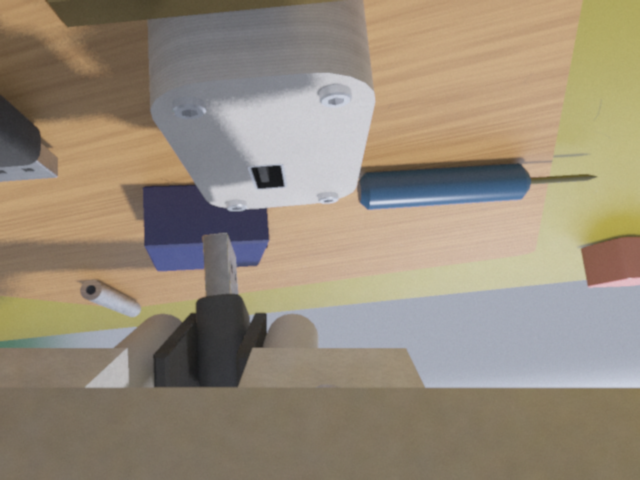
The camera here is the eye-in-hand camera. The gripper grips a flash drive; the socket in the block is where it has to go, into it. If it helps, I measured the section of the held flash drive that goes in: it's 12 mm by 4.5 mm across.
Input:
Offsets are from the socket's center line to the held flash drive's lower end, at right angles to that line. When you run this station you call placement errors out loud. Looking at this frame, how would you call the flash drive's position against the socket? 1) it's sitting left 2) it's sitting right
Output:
1
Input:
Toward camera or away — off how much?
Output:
9.5 mm away from the camera.
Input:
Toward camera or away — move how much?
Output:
9.5 mm toward the camera.
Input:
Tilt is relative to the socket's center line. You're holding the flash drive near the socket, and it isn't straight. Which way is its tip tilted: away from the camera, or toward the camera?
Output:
away
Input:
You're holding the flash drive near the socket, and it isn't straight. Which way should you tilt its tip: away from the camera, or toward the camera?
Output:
toward
